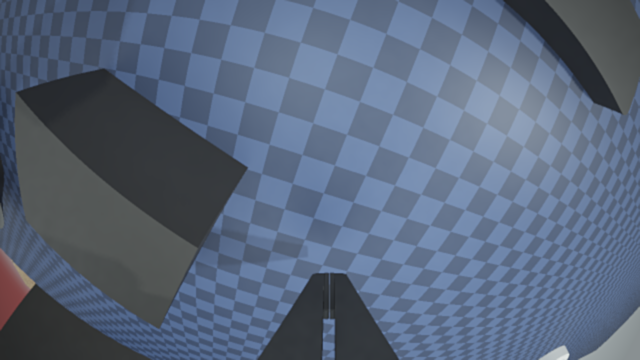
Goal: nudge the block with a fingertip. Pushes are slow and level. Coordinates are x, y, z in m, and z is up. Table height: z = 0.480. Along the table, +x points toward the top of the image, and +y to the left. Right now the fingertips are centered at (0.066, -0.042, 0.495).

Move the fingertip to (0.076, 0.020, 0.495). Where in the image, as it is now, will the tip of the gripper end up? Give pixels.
(174, 247)

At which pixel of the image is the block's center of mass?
(114, 197)

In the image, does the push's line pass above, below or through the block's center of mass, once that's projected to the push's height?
Below it

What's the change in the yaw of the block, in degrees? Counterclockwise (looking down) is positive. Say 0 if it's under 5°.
-21

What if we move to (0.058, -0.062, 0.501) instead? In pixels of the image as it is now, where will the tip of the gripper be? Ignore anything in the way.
(380, 303)

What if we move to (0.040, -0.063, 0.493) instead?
(374, 310)

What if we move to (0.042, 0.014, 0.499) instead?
(207, 308)

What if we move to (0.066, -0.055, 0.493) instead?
(363, 273)

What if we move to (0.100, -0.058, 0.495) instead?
(384, 202)
